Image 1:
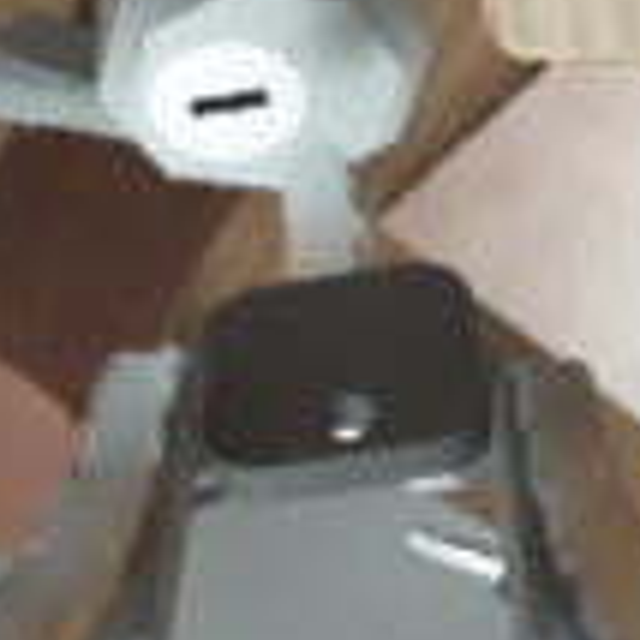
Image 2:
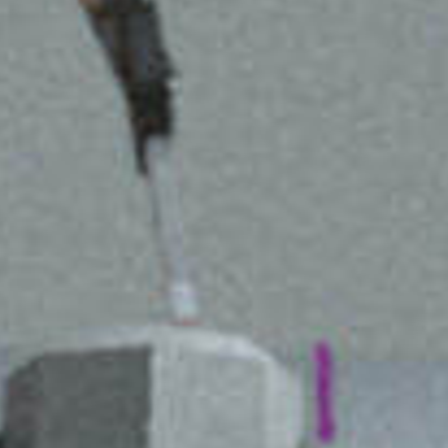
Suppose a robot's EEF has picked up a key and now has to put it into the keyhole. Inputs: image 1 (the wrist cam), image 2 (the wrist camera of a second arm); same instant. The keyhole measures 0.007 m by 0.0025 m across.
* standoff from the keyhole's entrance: 4.9 mm
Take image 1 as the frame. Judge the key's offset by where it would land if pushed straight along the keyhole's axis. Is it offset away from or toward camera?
Away
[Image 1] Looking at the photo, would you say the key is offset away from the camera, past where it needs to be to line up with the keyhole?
Yes
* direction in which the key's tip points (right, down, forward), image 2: [0.16, 0.96, -0.23]
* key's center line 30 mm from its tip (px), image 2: [139, 52]
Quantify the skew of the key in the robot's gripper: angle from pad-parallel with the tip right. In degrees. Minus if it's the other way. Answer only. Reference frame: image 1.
-4.1
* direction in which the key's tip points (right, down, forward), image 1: [-0.09, -0.60, 0.80]
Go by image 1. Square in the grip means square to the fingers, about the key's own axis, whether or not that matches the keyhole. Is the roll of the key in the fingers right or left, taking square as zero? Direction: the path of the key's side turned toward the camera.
left
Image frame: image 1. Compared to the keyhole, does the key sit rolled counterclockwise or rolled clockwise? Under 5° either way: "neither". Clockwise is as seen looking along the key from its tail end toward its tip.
neither
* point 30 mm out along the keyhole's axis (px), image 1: [245, 382]
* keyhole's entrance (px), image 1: [228, 102]
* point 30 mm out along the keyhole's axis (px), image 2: [166, 58]
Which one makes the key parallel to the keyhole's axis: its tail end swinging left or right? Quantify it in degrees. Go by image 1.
right, 1.0°
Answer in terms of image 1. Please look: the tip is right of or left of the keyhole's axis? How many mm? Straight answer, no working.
right, 7.5 mm
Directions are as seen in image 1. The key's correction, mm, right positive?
-7.5 mm
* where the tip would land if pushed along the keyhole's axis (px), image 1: [319, 112]
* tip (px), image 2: [185, 322]
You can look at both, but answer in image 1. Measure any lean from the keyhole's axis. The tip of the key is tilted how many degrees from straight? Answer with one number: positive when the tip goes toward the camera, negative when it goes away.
-10.5°
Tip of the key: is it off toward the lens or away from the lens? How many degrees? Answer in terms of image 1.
Away from the lens, 10.5°
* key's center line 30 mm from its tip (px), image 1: [345, 390]
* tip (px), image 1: [323, 152]
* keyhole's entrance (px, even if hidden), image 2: [158, 349]
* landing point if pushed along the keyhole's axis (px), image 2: [183, 369]
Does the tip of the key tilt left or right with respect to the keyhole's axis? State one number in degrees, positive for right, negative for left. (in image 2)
10.5
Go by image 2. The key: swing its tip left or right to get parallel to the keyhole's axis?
left
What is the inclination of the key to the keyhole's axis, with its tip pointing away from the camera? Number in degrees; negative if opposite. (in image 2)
0.1
